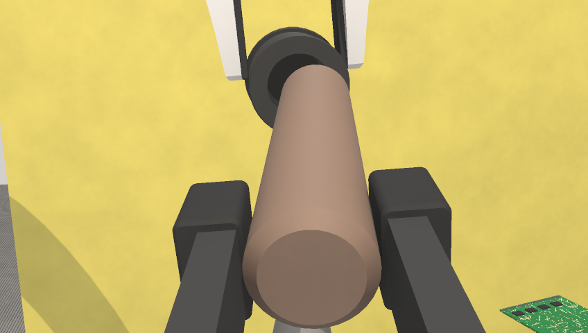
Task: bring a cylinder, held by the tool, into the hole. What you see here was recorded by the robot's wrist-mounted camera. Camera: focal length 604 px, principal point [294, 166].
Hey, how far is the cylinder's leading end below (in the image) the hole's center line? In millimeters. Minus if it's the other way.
1.4
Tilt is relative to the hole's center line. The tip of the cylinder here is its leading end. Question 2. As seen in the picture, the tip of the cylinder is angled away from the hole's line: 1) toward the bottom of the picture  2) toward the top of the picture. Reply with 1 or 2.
2
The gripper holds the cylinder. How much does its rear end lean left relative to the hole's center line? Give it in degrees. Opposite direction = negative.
6.0
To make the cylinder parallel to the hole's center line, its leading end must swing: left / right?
left
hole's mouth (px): [299, 86]
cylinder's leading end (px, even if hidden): [315, 96]
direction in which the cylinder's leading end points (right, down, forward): [0.04, -0.36, 0.93]
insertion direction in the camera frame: [-0.07, -0.24, 0.97]
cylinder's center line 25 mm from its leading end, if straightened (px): [326, 111]
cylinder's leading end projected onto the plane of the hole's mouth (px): [310, 91]
